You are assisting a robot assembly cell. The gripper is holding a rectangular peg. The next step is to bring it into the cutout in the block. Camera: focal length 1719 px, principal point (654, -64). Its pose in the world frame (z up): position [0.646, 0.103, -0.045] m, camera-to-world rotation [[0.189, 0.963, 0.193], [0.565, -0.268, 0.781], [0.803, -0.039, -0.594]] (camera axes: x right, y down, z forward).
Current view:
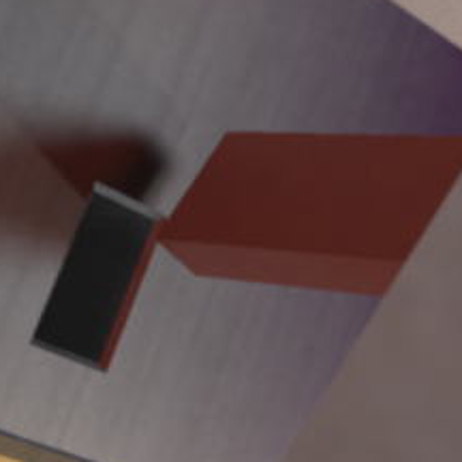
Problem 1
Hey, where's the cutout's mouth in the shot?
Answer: (100, 277)

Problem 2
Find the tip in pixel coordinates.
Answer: (205, 202)

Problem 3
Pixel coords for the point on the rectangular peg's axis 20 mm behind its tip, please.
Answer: (365, 212)

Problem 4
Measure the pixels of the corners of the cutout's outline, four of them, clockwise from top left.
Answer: (98, 191), (159, 220), (103, 364), (38, 338)

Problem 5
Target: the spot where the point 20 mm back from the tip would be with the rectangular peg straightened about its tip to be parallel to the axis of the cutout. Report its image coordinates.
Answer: (378, 216)

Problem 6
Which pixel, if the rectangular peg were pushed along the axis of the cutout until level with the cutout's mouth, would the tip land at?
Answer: (169, 199)

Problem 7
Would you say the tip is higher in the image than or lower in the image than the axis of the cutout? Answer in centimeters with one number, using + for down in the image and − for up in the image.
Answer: -0.68

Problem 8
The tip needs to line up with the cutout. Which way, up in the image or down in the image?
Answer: down

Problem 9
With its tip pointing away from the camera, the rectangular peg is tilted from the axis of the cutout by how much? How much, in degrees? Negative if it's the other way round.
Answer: 3.8

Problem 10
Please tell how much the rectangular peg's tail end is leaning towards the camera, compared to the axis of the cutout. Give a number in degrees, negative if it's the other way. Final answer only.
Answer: 3.8

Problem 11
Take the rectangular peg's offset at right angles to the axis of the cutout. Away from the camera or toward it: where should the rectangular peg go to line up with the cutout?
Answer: Toward it

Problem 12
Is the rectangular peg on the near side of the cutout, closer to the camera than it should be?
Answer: No

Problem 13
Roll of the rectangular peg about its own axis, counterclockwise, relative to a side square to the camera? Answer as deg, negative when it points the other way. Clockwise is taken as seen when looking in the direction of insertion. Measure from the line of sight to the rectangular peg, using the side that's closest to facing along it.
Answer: -32.9

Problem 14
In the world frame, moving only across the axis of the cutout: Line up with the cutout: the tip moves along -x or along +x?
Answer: +x

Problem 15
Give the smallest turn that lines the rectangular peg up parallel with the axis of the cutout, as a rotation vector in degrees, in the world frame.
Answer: [-3, 2, 0]

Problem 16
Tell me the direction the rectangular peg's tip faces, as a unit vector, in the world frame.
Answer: [0.04, 0.05, -1.00]

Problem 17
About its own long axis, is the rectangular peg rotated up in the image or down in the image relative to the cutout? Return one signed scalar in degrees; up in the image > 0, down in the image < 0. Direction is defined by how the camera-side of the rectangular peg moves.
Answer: 14.6

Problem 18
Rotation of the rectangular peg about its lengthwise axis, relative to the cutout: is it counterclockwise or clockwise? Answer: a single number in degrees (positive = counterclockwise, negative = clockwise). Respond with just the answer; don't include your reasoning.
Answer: -14.6

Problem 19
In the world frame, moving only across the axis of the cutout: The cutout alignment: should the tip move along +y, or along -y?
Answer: -y
